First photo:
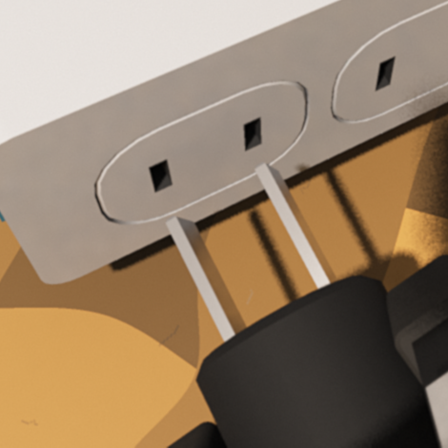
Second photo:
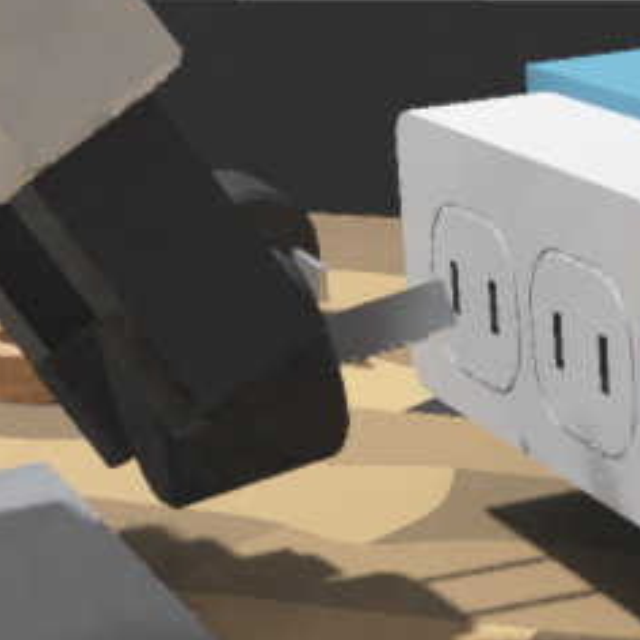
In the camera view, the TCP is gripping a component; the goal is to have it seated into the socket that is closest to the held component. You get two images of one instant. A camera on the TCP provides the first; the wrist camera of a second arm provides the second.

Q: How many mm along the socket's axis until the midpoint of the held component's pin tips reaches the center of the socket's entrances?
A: 5 mm
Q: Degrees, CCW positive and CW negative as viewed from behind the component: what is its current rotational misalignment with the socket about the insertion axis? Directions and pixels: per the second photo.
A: 21°
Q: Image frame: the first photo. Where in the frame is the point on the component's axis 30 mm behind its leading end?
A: (336, 415)
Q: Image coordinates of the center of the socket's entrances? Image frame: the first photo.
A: (207, 155)
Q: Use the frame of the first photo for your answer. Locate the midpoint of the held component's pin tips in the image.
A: (221, 193)
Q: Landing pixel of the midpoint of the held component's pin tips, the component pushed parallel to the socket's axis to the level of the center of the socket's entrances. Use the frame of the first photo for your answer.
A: (203, 160)
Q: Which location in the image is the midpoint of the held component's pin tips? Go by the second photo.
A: (435, 308)
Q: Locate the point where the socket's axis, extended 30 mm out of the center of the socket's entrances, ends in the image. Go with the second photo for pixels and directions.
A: (257, 333)
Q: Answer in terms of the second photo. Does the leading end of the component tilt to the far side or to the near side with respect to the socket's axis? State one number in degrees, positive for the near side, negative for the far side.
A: 2
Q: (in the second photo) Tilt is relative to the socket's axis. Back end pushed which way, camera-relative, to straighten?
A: Toward the camera.
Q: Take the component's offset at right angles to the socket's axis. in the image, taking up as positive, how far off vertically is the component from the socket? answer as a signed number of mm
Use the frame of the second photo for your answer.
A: -1 mm
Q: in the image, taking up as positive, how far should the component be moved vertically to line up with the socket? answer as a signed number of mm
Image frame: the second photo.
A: +1 mm
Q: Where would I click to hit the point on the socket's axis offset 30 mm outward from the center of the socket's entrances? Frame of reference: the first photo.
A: (322, 362)
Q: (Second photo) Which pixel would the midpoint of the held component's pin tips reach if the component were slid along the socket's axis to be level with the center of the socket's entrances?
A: (472, 302)
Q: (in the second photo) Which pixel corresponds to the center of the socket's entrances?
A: (474, 297)
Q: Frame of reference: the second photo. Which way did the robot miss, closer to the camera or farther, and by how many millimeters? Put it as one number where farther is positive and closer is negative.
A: +1 mm
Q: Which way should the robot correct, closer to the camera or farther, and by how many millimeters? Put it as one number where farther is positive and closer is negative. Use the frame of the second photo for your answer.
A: -1 mm
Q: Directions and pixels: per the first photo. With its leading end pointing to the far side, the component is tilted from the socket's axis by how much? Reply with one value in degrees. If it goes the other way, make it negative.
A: -8
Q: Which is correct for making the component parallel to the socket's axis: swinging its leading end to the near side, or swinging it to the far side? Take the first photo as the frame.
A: Far side
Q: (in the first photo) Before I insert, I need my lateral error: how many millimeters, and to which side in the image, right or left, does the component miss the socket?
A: 1 mm, left
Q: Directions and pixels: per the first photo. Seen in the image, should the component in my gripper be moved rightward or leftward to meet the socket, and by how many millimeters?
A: Rightward, 1 mm
